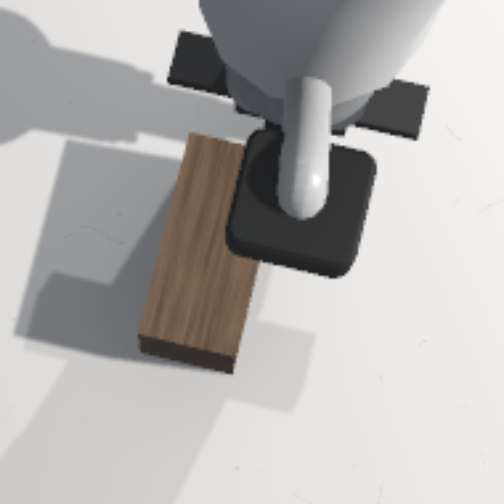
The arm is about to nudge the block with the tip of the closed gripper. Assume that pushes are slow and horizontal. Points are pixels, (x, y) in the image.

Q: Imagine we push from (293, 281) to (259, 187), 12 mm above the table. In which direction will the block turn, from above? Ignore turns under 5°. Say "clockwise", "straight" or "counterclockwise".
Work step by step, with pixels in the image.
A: In the image, it goes mostly up.
The center of mass is at (211, 254).
The push's line passes right of the center of mass.
Pushing up, right of the center of mass, turns it counterclockwise.
Answer: counterclockwise
